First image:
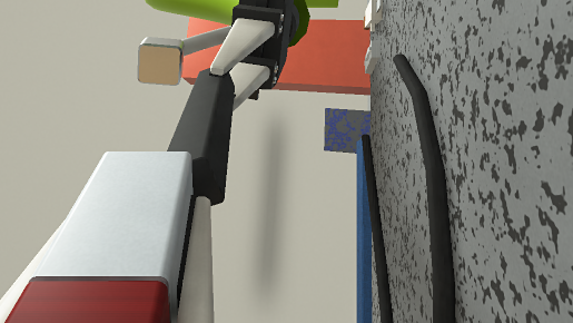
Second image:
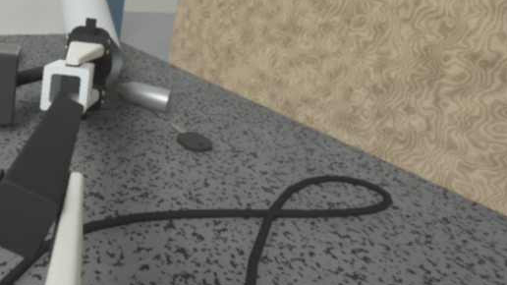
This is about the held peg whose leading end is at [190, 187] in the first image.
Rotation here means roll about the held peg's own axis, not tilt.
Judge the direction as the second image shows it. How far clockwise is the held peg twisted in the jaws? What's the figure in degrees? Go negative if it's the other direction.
26
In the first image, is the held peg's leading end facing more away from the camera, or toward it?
Toward
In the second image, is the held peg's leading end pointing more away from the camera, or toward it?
Away
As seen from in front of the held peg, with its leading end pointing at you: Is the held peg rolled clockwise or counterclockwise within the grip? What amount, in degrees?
Counterclockwise, 26 deg
